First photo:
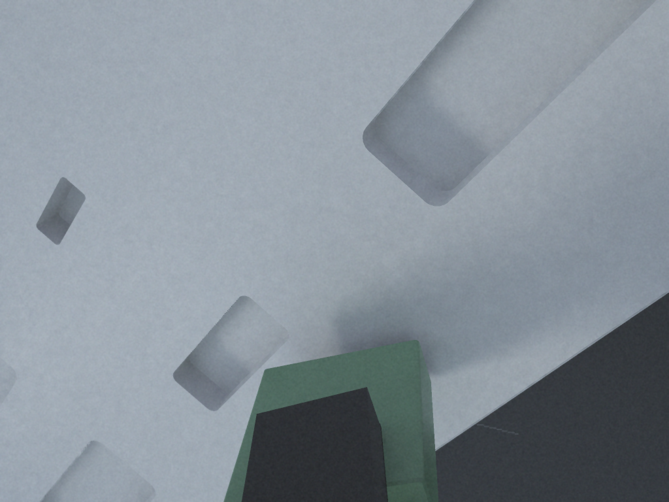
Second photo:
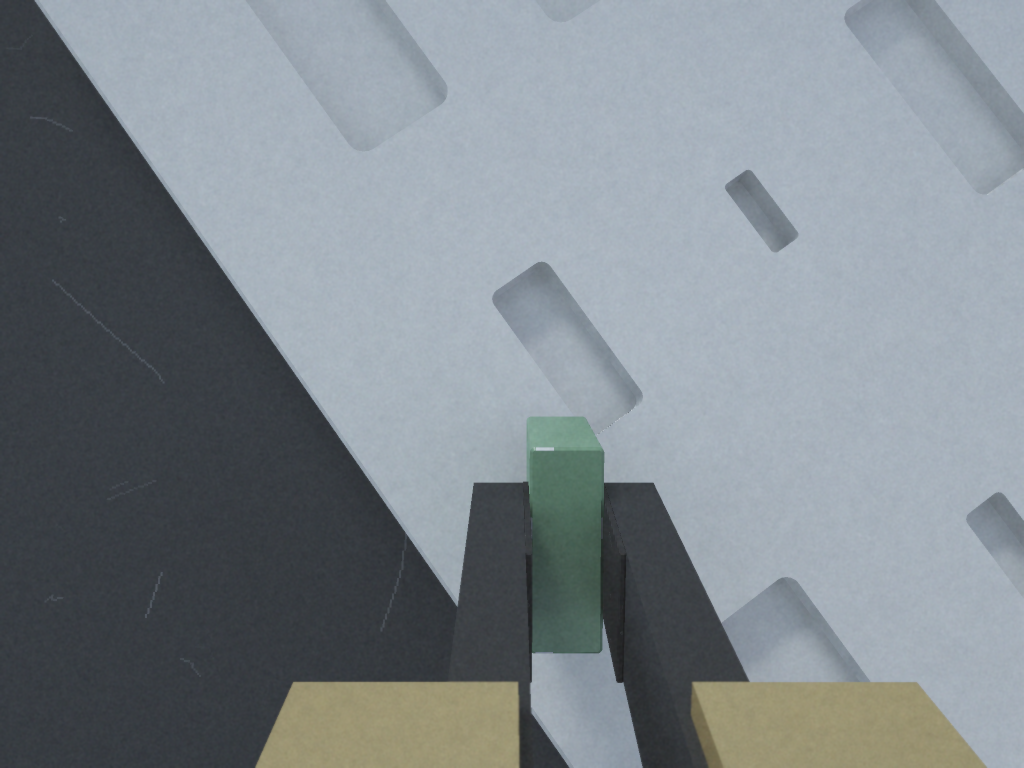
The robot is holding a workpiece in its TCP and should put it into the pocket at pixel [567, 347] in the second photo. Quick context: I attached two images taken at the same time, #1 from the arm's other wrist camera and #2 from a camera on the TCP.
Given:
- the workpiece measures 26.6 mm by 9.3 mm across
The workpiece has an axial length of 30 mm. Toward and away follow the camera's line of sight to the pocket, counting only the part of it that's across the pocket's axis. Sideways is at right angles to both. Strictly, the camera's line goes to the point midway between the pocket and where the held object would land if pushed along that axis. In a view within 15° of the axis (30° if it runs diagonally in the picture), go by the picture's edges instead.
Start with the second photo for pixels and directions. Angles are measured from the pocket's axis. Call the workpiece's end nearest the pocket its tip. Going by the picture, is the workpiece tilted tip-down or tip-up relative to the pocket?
tip-up
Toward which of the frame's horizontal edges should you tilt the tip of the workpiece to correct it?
Toward the bottom edge
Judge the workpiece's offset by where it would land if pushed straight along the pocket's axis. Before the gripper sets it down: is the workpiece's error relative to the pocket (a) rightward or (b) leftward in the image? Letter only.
b
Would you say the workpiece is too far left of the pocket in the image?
Yes
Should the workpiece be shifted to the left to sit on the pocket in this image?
No
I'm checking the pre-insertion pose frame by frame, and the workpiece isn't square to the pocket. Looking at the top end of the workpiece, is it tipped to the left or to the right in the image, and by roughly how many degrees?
To the left, about 3°
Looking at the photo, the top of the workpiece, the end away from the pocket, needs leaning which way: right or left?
right
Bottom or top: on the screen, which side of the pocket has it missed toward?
bottom
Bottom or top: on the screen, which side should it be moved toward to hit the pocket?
top
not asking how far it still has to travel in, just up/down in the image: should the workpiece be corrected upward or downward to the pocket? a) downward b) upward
b
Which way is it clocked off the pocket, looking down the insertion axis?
Clockwise
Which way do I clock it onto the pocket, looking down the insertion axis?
Counterclockwise
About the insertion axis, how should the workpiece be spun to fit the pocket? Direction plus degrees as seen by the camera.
CCW 35°
